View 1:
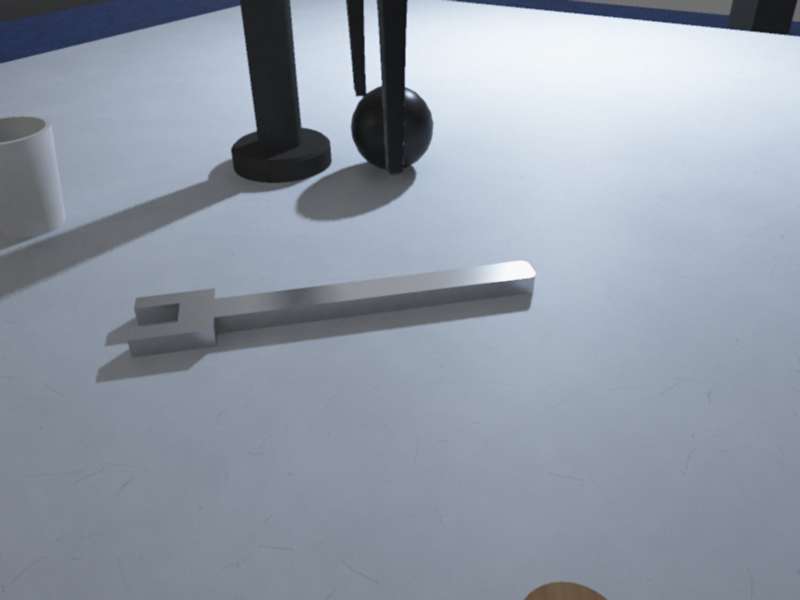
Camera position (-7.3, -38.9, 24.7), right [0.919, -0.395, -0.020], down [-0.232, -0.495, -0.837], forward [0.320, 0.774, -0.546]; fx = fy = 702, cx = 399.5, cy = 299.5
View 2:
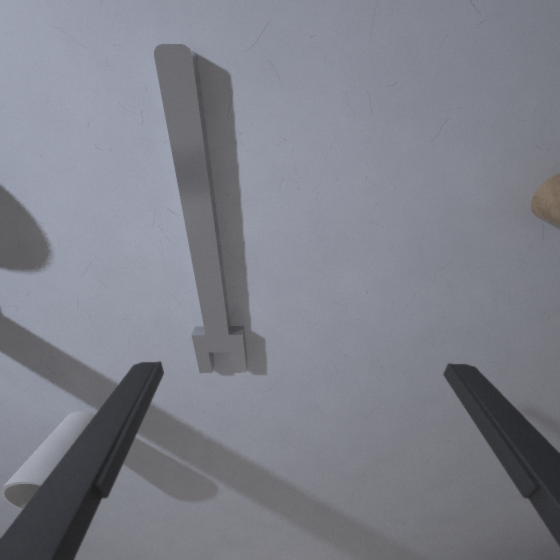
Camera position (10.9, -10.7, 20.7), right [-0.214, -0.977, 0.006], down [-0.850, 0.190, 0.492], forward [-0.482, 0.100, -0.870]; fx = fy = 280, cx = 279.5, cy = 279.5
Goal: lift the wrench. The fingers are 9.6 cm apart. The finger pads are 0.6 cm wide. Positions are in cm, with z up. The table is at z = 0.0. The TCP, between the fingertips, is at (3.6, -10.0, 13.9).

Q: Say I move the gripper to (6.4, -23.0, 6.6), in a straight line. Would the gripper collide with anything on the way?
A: No

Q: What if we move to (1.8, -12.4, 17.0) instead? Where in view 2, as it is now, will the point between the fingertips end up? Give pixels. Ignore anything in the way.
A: (413, 492)
